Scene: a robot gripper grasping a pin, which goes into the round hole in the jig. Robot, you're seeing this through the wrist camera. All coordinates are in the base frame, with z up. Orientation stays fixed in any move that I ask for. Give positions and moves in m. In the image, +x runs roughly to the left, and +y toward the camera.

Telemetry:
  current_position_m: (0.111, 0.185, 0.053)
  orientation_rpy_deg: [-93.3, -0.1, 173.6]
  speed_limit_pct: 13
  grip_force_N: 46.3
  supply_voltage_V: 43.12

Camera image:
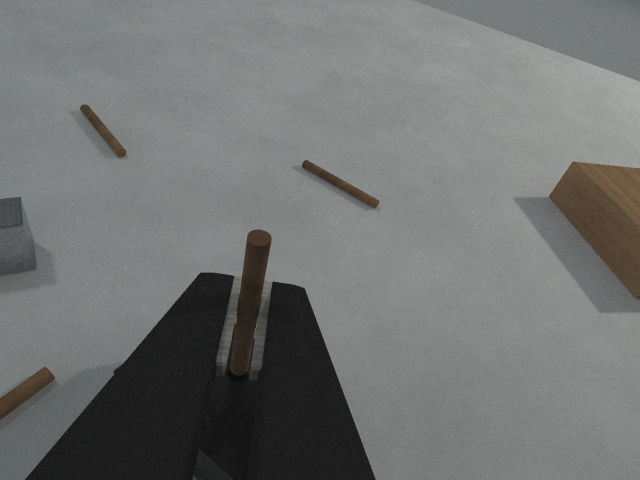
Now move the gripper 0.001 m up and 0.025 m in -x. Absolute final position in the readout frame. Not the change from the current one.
(0.086, 0.185, 0.054)
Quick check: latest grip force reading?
46.3 N
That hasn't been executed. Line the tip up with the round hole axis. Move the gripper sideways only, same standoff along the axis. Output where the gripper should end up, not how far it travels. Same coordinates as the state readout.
(0.111, 0.184, 0.053)
